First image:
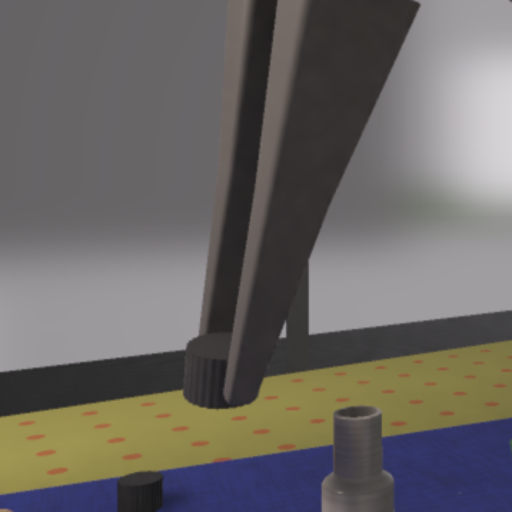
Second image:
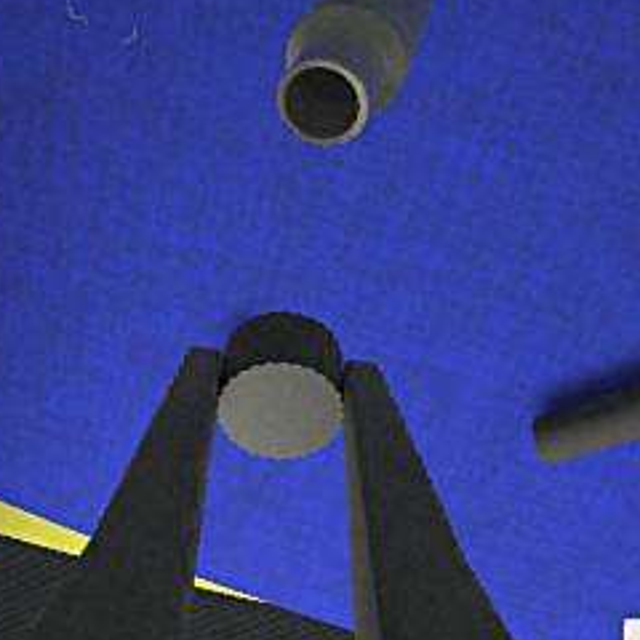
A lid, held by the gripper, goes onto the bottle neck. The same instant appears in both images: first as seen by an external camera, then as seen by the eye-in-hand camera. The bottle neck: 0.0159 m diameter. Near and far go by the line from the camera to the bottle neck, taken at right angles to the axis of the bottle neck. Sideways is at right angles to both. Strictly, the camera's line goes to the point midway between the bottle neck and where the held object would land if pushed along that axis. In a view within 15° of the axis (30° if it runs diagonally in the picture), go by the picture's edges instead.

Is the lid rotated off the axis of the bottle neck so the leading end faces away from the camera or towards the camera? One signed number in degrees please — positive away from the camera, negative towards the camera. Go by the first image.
+11
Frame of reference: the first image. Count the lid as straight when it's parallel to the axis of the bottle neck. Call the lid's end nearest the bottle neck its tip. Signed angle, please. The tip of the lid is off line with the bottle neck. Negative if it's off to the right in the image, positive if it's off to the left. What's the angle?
5°
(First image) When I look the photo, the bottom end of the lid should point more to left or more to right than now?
right
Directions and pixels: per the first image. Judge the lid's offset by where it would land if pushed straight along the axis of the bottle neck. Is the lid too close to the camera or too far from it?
Too close
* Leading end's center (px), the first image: (221, 393)
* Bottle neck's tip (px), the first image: (357, 411)
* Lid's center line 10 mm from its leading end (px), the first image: (223, 360)
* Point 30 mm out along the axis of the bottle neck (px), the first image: (356, 319)
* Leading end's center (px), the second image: (282, 360)
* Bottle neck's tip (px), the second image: (321, 103)
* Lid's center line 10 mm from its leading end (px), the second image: (281, 395)
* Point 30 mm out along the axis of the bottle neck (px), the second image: (277, 177)
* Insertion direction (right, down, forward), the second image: [0.23, -0.52, 0.82]
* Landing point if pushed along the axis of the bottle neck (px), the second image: (298, 321)
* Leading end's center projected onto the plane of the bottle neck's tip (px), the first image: (221, 436)
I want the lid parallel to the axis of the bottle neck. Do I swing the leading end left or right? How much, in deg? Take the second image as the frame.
12° right
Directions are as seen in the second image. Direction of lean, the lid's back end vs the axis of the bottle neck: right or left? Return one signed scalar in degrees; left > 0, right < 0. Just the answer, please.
-12
